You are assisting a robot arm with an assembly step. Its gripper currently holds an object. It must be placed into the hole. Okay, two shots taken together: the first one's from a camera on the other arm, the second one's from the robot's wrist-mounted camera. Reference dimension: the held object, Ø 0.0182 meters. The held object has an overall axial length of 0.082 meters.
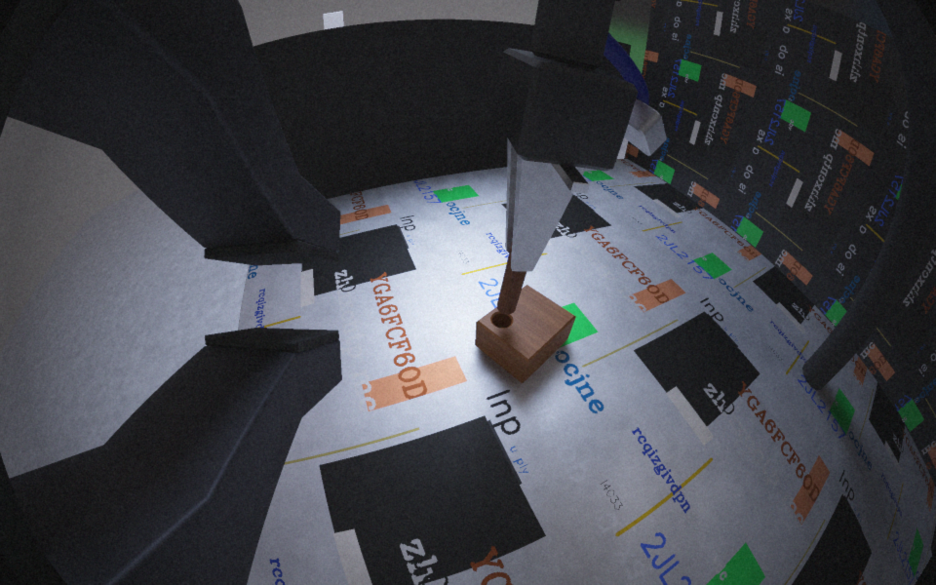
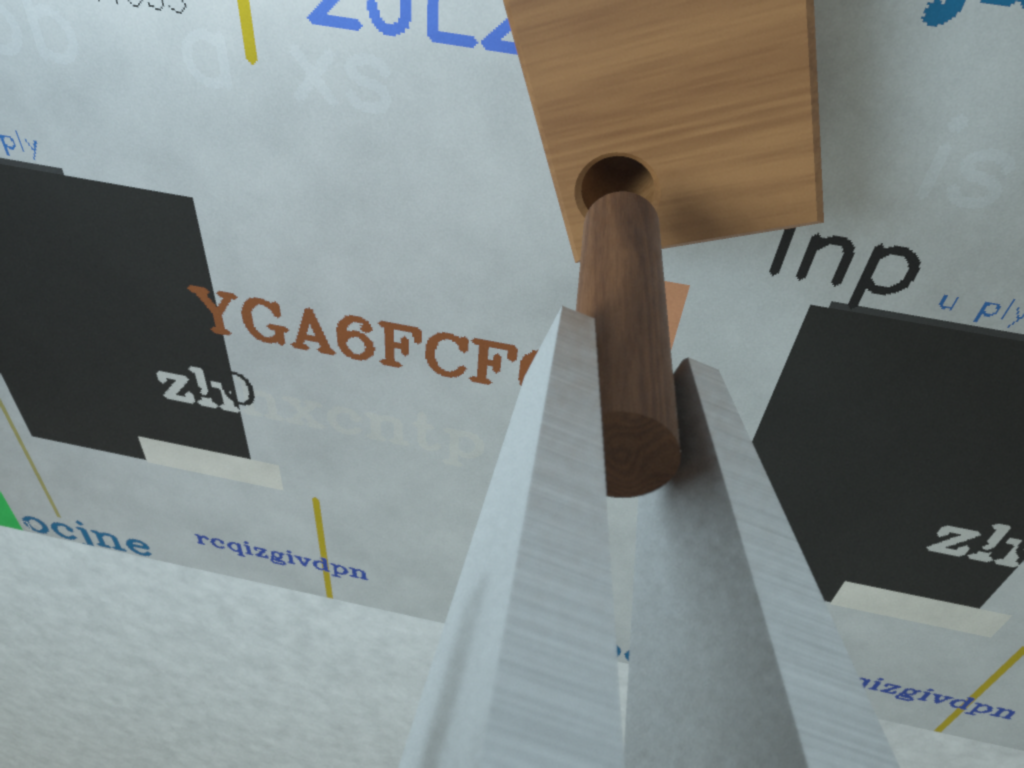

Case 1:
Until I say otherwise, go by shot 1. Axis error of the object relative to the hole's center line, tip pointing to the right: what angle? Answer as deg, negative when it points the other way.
-5
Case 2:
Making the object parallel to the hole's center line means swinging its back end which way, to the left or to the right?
left
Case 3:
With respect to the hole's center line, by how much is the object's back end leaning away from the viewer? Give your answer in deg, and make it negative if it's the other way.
-1
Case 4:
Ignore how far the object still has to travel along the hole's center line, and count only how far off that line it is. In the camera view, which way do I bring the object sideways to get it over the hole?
To the left
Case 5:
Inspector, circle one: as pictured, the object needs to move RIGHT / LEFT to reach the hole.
Left
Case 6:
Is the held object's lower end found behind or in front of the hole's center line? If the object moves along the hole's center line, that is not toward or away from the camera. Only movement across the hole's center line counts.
in front
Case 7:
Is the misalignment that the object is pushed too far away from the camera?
No
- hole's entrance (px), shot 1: (501, 319)
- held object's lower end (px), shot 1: (506, 307)
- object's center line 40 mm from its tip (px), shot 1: (514, 275)
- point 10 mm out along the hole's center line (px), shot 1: (502, 312)
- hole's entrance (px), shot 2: (617, 193)
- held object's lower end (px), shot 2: (621, 227)
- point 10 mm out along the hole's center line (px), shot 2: (613, 211)
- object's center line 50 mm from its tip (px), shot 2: (621, 342)
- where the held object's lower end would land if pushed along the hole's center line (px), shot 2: (627, 191)
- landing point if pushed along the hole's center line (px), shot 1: (504, 320)
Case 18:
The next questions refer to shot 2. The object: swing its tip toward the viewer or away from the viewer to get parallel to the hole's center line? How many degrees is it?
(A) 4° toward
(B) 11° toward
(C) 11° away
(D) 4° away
A
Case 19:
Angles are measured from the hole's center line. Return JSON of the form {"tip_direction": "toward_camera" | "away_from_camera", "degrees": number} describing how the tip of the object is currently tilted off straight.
{"tip_direction": "away_from_camera", "degrees": 4}
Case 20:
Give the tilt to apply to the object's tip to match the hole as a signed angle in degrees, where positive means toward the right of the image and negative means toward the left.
+4°
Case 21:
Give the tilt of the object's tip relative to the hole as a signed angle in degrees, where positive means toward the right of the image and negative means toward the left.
-4°
